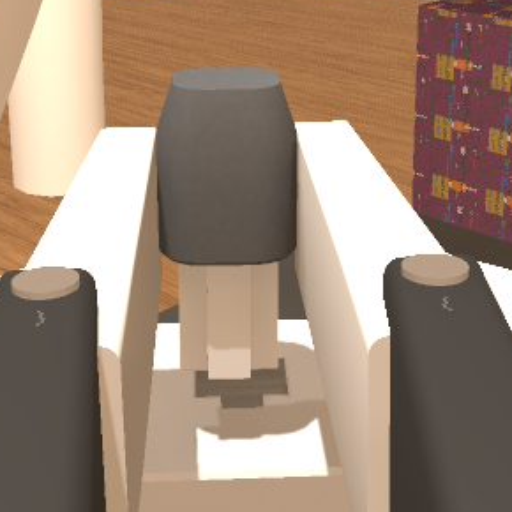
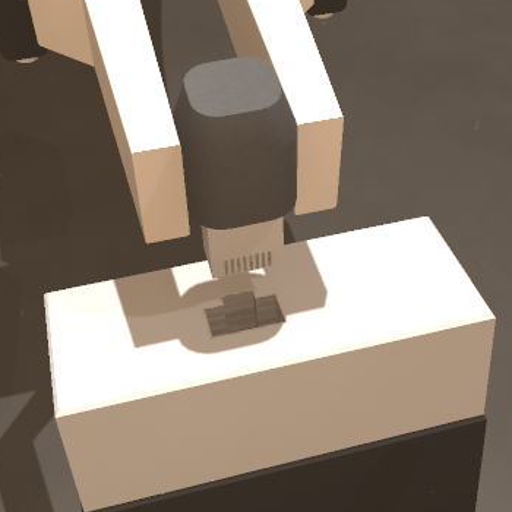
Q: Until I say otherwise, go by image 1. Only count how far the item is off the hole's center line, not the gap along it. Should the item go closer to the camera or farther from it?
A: Farther
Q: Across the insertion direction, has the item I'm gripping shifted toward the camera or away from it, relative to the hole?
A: It has shifted toward the camera.
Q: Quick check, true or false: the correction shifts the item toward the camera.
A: False
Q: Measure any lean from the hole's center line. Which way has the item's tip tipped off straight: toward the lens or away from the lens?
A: Toward the lens, by 12°.
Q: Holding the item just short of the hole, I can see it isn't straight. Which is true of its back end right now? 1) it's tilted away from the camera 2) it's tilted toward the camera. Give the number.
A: 1
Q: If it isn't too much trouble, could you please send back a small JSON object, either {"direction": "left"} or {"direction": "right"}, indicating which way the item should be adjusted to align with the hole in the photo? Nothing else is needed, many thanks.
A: {"direction": "right"}
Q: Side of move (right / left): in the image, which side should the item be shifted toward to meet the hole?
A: Right
